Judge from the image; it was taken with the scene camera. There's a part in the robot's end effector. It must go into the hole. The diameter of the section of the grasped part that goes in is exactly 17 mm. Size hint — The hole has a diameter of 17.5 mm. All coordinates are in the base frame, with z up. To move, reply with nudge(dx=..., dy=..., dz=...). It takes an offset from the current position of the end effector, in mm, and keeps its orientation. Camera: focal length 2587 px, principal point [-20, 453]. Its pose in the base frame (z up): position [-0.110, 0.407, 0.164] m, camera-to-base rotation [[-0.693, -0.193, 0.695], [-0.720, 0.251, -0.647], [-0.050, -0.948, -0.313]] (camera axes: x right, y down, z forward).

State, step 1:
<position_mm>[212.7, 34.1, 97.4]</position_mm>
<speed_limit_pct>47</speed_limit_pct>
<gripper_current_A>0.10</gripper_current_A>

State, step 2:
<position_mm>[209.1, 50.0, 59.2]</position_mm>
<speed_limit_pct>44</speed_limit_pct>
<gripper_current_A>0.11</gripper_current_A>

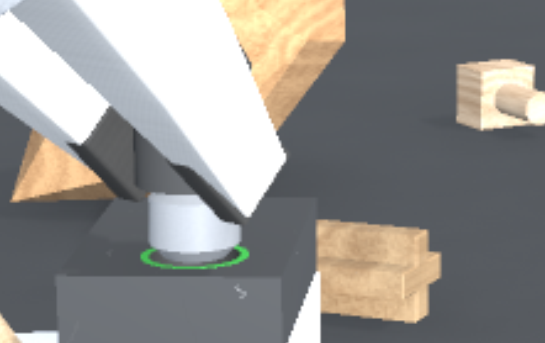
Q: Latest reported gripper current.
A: 0.11 A
